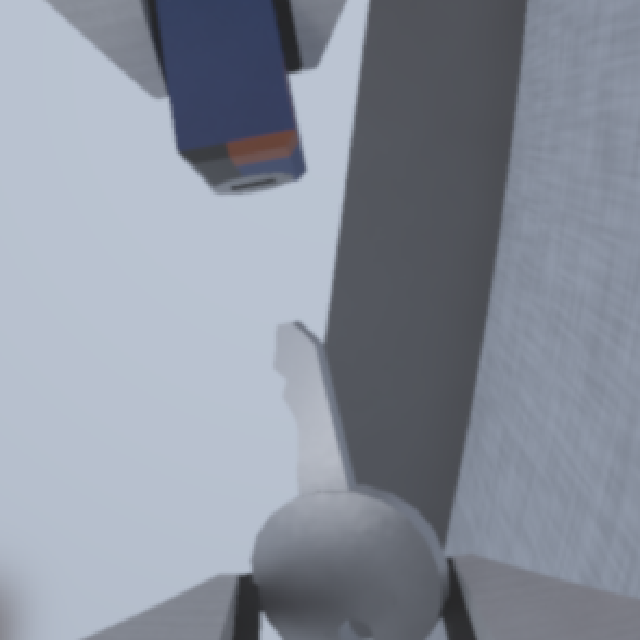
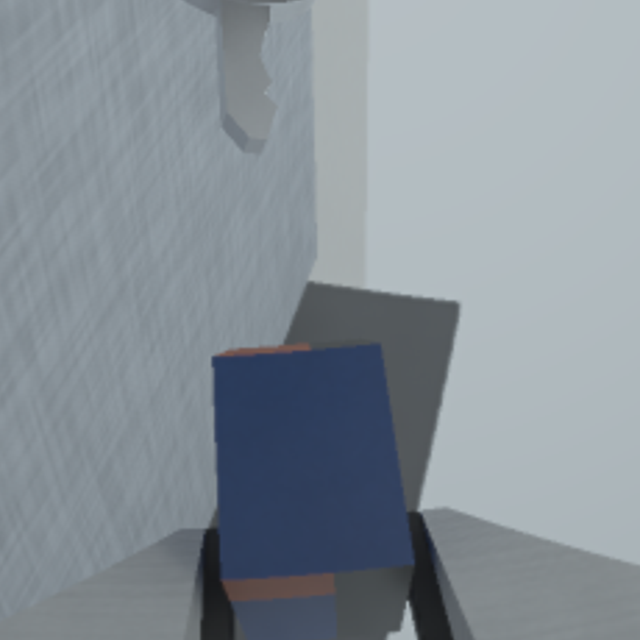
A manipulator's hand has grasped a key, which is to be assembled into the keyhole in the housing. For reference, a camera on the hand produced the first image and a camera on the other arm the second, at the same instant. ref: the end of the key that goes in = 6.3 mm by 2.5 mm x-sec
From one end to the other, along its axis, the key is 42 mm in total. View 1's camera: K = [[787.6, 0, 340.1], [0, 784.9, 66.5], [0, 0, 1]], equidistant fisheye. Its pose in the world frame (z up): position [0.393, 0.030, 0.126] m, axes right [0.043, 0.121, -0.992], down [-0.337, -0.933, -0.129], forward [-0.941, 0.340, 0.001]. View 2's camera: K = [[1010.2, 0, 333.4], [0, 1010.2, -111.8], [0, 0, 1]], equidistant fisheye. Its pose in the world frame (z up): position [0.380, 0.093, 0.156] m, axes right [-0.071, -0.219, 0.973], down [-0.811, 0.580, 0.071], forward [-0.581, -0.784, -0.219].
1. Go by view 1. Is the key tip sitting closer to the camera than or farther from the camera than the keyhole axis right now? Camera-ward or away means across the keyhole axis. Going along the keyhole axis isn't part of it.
closer

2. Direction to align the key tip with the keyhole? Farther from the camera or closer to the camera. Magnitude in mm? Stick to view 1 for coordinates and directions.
farther, 22.4 mm

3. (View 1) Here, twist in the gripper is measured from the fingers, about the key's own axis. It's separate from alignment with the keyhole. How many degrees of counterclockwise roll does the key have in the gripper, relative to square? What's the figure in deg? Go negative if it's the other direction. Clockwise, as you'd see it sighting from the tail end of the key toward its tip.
22.2

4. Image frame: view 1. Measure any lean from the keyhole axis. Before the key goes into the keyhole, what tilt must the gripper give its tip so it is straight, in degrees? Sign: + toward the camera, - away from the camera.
+2.1°

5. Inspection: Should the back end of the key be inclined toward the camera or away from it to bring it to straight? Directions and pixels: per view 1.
The back end should be inclined 2.1° away from the camera.

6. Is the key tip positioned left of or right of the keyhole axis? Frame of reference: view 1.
right

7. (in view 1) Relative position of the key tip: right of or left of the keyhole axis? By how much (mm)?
right, 1.1 mm

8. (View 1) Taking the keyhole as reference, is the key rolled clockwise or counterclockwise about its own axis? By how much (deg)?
counterclockwise, 19.9 degrees

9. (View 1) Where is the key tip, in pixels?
(288,323)

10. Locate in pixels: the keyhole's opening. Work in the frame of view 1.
(253,184)

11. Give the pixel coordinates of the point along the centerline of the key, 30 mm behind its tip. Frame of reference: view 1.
(346,570)

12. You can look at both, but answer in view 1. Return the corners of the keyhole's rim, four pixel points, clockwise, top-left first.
(229,186), (274,178), (276,181), (232,190)

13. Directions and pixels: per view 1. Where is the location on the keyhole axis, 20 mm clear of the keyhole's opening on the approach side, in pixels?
(278,318)

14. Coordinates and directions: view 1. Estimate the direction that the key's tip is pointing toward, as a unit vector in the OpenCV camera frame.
[-0.22, -0.91, 0.35]

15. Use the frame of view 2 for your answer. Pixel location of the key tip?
(255,146)

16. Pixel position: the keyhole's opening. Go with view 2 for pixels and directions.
(309,426)

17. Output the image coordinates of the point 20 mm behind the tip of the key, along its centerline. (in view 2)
(243,10)

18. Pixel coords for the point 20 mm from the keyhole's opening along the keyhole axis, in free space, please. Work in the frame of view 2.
(294,273)

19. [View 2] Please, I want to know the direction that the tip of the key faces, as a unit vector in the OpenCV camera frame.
[0.12, 0.60, -0.79]

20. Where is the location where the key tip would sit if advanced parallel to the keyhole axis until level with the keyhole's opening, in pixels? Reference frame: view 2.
(267,328)

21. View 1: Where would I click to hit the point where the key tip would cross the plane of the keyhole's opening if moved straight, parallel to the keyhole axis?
(255,145)
